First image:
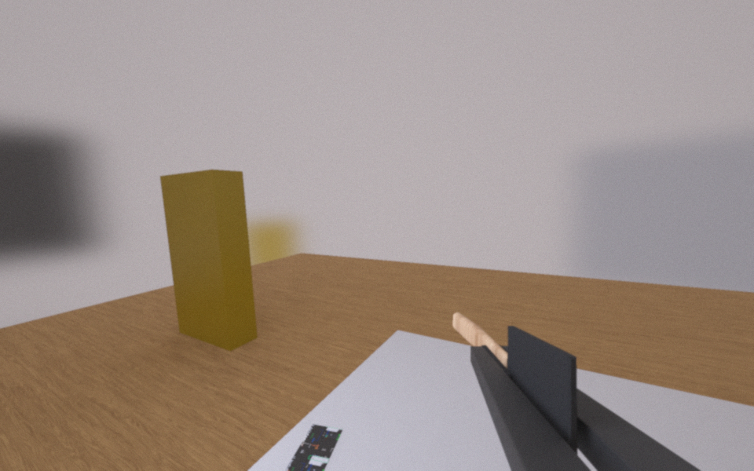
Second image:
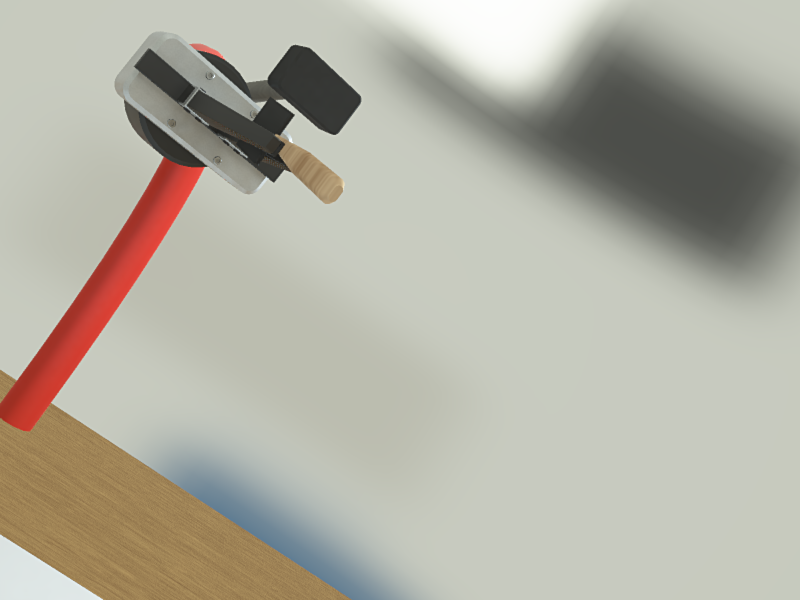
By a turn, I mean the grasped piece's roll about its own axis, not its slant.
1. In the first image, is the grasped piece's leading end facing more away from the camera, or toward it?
away
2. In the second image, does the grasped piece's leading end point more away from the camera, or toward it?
toward
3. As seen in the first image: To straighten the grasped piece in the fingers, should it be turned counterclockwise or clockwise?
counterclockwise
